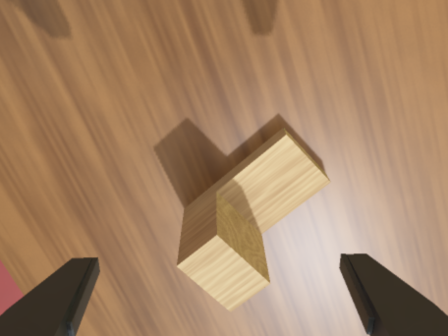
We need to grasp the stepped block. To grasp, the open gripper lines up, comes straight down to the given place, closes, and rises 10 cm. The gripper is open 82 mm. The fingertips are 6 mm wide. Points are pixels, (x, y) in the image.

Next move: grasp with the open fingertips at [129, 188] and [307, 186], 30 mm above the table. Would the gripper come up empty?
Yes
